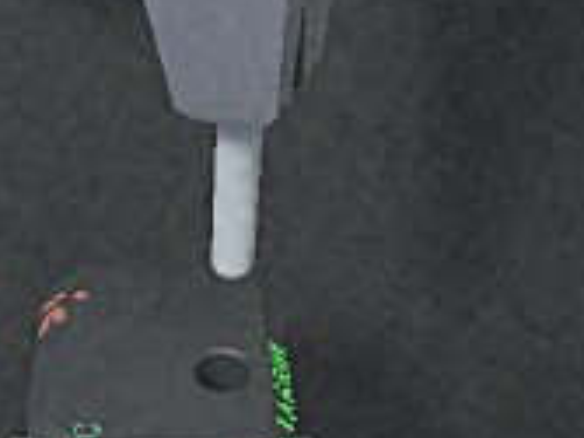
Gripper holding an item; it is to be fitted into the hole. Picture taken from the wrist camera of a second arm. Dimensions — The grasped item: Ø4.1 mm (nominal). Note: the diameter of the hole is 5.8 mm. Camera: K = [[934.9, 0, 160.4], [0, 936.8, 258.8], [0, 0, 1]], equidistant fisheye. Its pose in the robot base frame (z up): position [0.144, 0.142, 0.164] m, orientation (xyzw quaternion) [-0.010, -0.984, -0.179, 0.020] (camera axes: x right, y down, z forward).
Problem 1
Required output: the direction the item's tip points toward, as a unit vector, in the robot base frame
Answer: [0.00, 0.96, -0.29]
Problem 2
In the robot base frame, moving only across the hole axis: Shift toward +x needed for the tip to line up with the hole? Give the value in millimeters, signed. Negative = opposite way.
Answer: 0.4
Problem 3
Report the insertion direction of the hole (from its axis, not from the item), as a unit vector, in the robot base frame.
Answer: [0.00, 0.96, -0.29]
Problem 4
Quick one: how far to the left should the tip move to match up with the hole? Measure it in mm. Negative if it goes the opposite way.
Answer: 0.3
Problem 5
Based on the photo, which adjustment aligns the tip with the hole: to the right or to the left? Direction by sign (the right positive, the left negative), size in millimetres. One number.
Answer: -0.3
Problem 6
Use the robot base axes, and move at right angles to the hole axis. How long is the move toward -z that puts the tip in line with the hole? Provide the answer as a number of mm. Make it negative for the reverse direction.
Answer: -0.6
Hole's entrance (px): (223, 369)
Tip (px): (231, 274)
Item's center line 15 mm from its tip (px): (238, 143)
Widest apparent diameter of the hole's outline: 54 px
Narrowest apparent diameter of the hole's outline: 38 px
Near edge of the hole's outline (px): (221, 389)
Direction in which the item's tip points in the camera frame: [0.00, 0.79, 0.61]
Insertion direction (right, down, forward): [0.00, 0.79, 0.61]
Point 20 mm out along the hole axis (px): (232, 215)
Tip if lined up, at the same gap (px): (228, 278)
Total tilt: 0°
